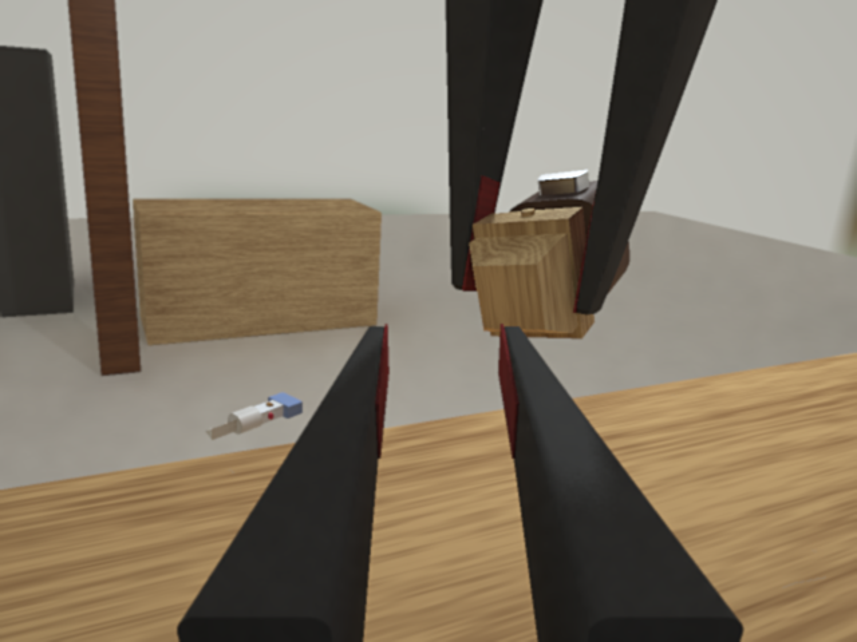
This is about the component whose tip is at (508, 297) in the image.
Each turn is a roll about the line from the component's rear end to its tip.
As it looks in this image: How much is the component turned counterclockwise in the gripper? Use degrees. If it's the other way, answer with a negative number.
11
